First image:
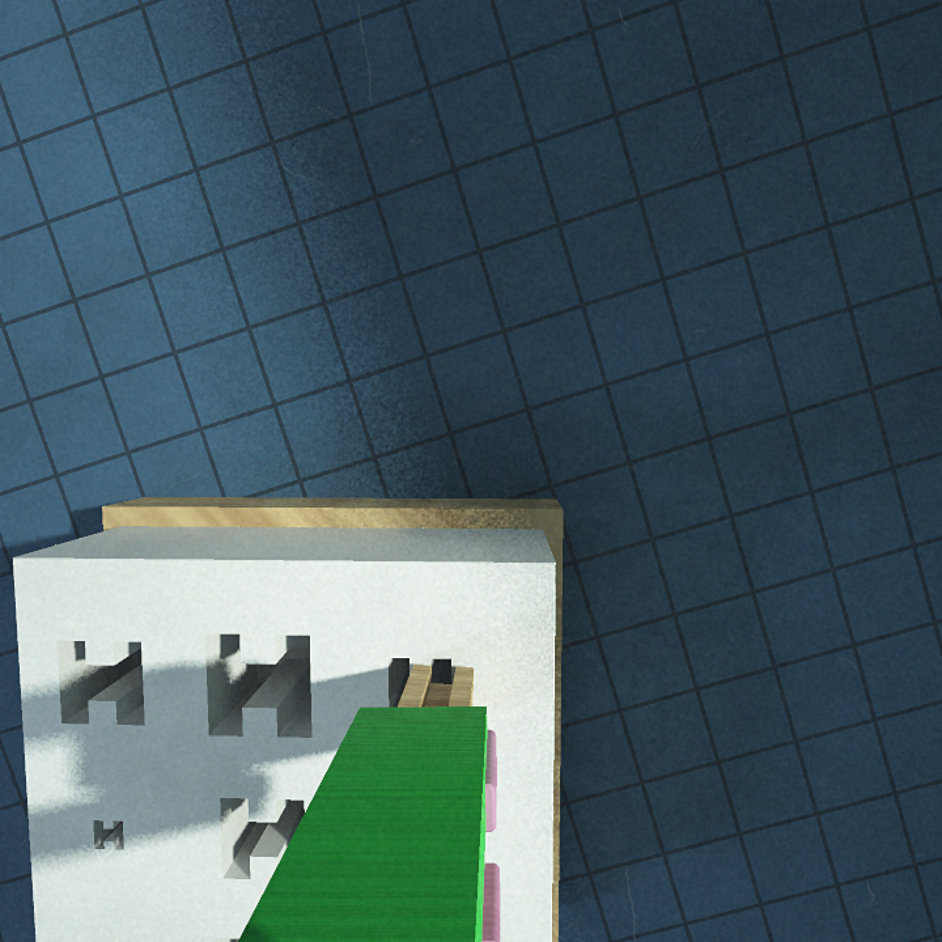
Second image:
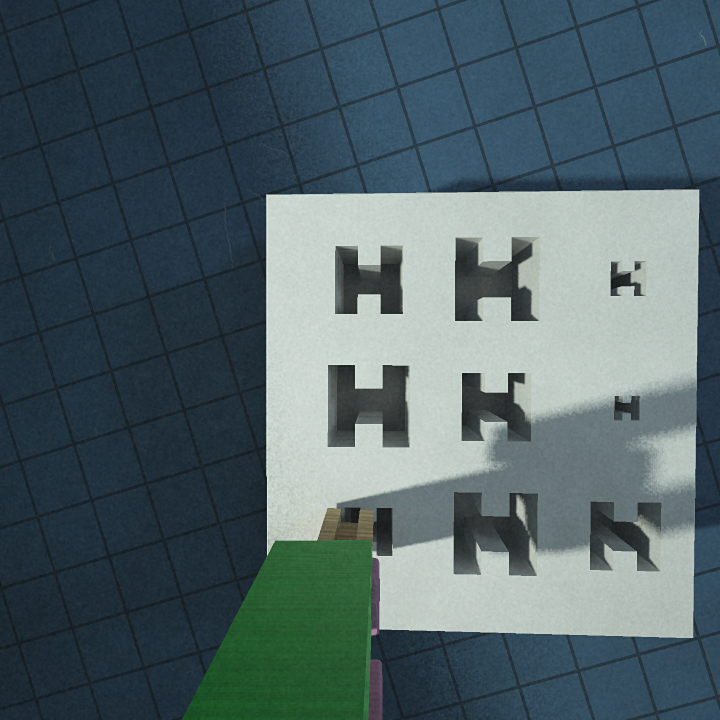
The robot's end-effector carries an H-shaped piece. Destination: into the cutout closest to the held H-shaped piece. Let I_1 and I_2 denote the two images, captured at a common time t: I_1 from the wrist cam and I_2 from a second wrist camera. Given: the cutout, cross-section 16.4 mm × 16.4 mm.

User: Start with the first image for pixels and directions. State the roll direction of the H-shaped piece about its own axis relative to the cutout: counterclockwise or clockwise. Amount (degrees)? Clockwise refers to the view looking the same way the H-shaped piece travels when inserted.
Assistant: clockwise, 2 degrees

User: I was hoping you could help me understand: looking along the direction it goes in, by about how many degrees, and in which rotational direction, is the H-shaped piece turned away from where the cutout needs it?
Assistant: 2° clockwise

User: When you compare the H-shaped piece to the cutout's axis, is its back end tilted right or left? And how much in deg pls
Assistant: left, 1 degree

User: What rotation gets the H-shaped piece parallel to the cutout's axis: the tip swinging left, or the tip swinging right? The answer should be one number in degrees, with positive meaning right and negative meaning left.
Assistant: -1

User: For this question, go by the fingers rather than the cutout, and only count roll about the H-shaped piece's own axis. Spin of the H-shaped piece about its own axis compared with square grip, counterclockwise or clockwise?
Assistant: clockwise

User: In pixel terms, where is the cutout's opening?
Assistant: (419,688)

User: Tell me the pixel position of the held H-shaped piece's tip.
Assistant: (443,694)

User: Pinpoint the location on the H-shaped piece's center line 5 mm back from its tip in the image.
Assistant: (441,702)

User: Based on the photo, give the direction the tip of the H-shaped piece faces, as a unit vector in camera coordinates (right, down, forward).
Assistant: [0.04, -0.05, 1.00]

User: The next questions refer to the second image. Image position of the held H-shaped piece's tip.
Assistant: (349,531)

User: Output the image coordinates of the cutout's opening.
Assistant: (368,531)

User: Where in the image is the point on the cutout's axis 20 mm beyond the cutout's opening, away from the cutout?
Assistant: (366,555)

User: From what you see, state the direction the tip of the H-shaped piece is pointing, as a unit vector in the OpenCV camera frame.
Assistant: [0.04, -0.05, 1.00]

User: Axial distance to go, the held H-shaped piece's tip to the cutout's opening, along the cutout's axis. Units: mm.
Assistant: 1.7 mm

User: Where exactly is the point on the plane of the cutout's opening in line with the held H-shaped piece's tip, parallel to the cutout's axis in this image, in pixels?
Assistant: (350,529)

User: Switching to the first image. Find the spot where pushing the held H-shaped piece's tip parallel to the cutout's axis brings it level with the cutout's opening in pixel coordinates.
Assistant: (443,691)
